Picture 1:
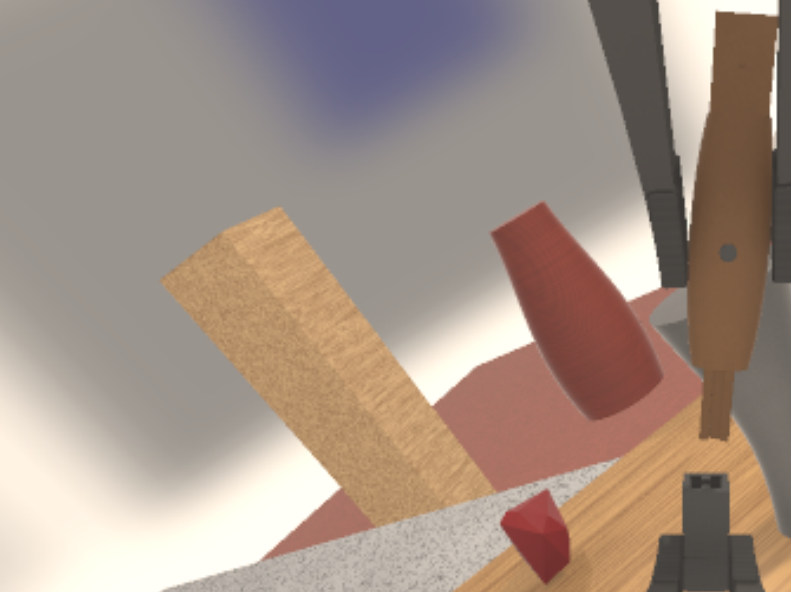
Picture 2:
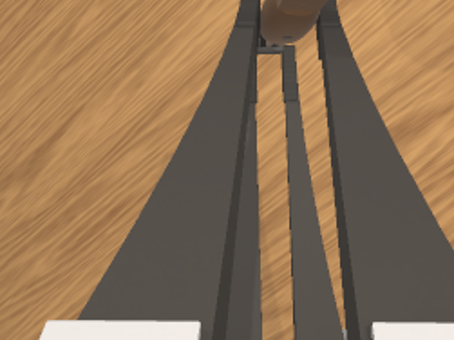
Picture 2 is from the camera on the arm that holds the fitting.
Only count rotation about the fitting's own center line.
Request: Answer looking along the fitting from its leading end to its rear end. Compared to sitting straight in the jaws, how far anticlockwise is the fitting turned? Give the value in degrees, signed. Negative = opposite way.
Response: 0
